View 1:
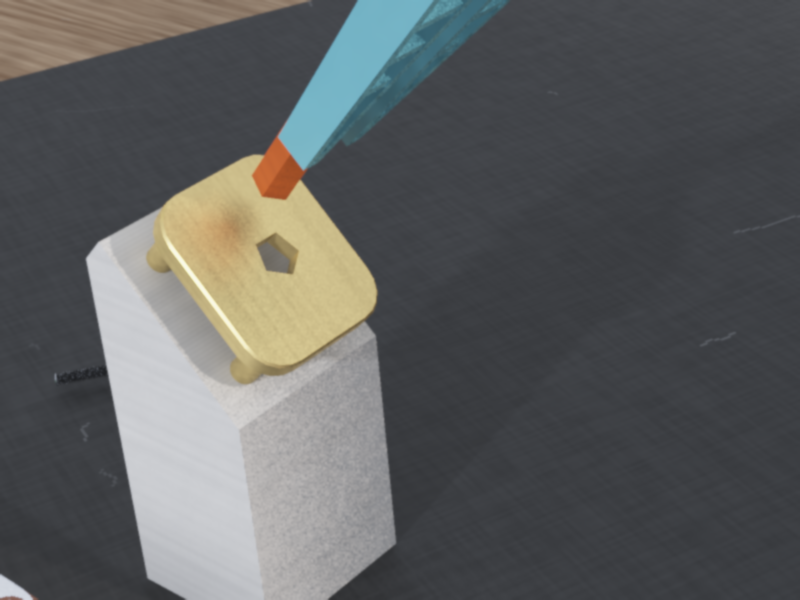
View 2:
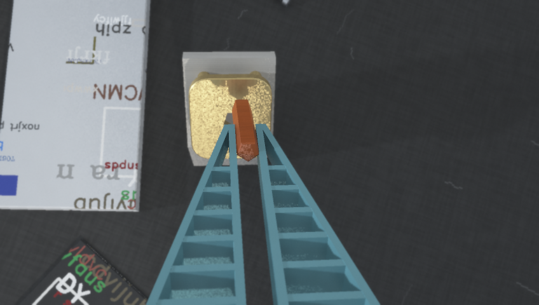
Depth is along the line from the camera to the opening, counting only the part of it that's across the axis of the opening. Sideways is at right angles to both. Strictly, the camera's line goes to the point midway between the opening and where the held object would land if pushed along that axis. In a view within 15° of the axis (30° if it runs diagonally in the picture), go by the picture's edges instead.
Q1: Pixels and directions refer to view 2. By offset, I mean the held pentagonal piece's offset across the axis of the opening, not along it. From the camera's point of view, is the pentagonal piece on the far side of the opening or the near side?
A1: The near side
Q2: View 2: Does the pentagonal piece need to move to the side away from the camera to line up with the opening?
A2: Yes
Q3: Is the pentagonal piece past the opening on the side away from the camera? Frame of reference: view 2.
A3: No
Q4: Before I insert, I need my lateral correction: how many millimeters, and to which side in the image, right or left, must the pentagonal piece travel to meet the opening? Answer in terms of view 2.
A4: 3.0 mm, left
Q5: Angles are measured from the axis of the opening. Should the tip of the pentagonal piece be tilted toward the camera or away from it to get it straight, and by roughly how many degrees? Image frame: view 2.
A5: Toward the camera, 5.3°
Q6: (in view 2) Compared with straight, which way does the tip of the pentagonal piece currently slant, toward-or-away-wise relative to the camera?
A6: Away from the camera
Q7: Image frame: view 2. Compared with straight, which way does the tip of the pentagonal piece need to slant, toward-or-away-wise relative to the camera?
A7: Toward the camera
